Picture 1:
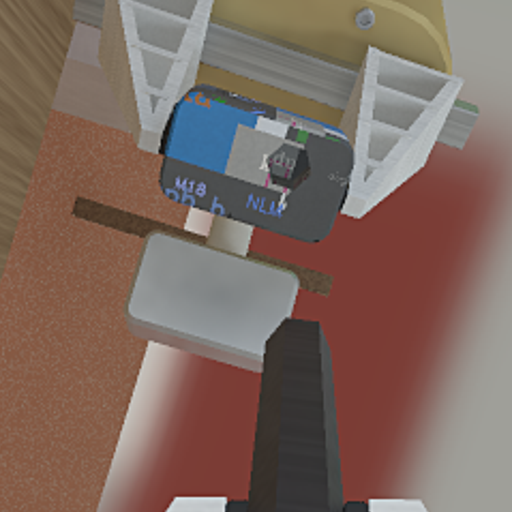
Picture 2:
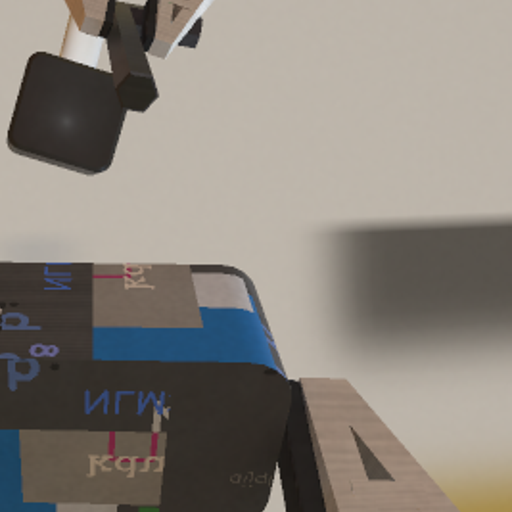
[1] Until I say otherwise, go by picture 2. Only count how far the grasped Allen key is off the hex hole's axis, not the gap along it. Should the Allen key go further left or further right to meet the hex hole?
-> left
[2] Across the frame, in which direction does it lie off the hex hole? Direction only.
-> right
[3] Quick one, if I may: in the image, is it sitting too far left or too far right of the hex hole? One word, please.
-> right
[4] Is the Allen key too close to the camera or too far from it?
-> Too close
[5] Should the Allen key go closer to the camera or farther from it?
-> Farther
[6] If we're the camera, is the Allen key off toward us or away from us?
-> toward us
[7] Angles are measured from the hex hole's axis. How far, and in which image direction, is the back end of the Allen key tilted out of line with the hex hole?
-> 2° to the left
